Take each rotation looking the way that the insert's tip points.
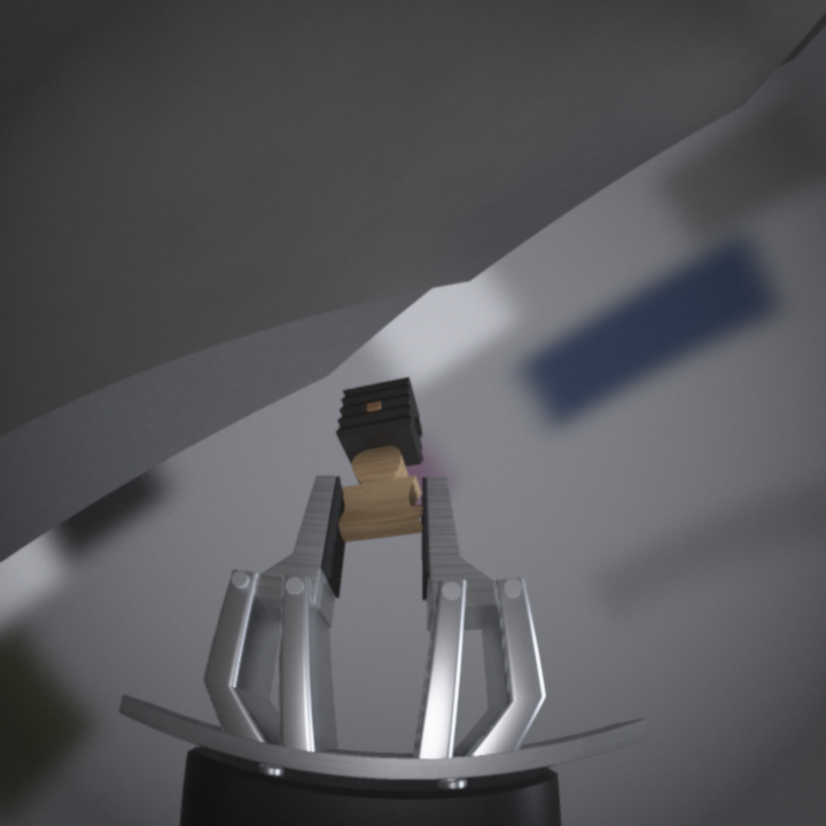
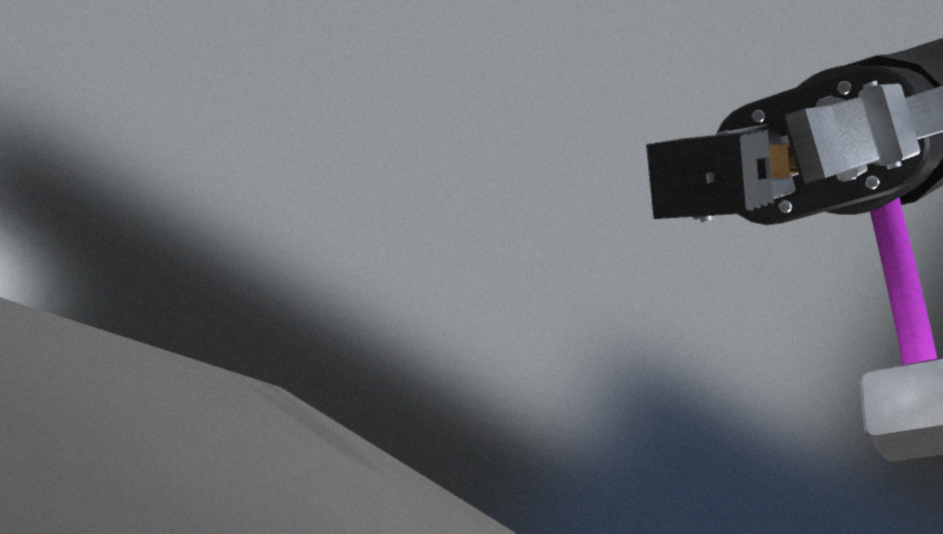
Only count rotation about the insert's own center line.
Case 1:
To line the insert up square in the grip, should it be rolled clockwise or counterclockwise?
Clockwise
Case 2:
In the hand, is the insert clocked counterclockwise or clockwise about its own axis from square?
Counterclockwise
